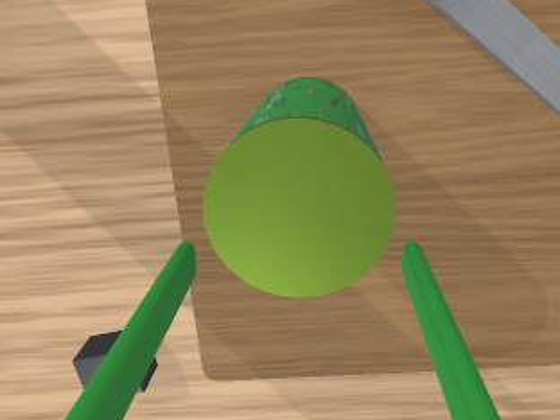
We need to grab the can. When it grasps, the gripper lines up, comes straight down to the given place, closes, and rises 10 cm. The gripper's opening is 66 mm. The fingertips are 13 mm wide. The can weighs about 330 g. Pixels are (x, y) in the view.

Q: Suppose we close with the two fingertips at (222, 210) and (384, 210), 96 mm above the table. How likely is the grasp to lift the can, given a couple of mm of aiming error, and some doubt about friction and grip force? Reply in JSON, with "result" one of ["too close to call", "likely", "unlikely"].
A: {"result": "too close to call"}
